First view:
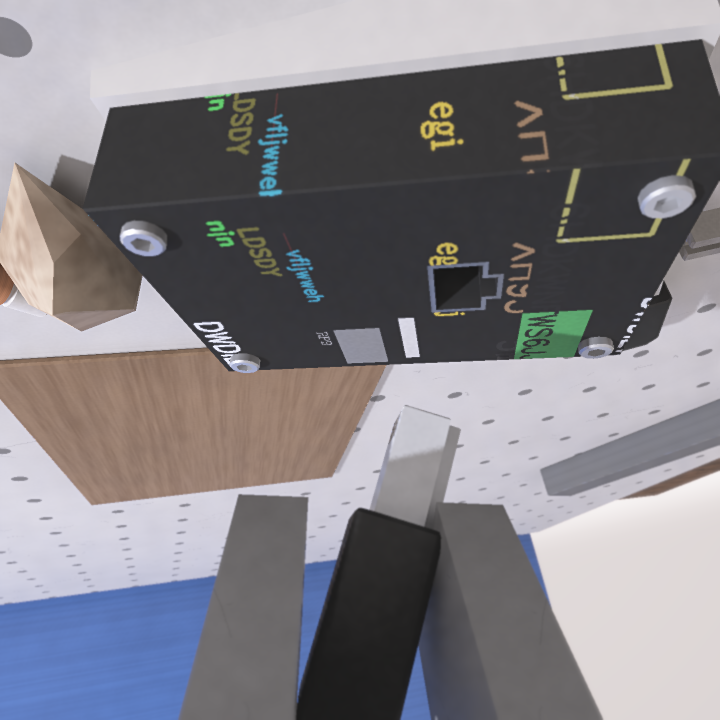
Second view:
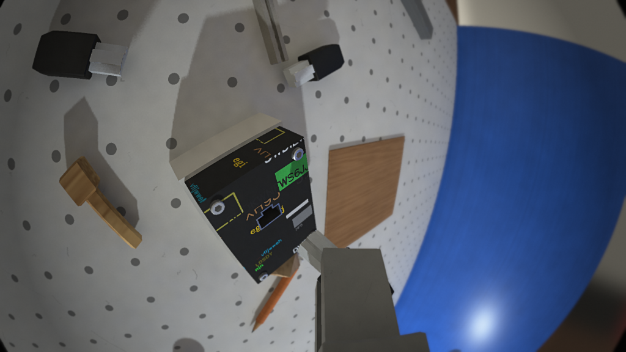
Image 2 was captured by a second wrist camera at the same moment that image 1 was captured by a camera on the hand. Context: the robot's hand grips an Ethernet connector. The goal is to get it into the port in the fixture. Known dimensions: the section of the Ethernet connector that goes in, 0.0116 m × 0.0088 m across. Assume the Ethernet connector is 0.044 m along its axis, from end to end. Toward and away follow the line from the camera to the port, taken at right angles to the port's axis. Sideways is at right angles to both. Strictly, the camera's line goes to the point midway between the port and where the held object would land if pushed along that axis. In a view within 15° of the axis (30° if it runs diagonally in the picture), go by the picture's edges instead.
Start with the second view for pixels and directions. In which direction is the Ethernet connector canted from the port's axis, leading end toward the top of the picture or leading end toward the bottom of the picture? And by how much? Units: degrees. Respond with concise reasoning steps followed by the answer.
Leading end at (307, 240)
10 mm back along its center line: (323, 255)
If it were straight, that would be at (323, 253)
The difference has a component of 1.3 px toward the bottom of the picture
At about 2.32 px/mm, that's 1.3 / 2.32 = 0.6 mm
Its tail end leans asin(0.6 / 10) = 3° that way, so its leading end points toward the top of the picture
=> 3° up
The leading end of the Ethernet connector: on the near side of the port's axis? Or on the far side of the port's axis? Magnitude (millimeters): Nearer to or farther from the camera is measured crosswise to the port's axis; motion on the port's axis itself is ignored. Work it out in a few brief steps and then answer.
The second view: leading end at (307, 240), port at (269, 216)
The first view: leading end at (420, 420), port at (458, 288)
Let g be the gap along the axis, d the offset away from the second view's camera, and s the offset downward in the second view
s ≈ -3.0 mm
In the second view it looks 19.2 mm out along the axis: 0.79 g + 0.61 d + 0.01 s = 19.2
In the first view it looks -6.3 mm across the axis (right is positive): -0.96 d - 0.29 s = -6.3
Solving: g = 18.6 mm, d = 7.5 mm
=> 7.5 mm to the far side
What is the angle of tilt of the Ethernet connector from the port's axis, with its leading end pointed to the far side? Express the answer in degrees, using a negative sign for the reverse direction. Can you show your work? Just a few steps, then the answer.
Leading end at (307, 240)
10 mm back along its center line: (323, 255)
If it were straight, that would be at (323, 253)
The difference has a component of 2.1 px to the far side
At about 0.81 px/mm, that's 2.1 / 0.81 = 2.6 mm
Its tail end leans asin(2.6 / 10) = 15° that way, so its leading end points to the near side
=> -15
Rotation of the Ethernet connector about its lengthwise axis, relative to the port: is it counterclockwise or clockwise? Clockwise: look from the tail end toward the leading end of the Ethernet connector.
clockwise
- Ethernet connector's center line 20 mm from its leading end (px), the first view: (383, 560)
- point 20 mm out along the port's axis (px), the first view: (464, 417)
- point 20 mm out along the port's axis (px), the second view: (298, 242)
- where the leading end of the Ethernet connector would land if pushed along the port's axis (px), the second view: (280, 218)
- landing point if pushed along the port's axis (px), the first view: (418, 308)
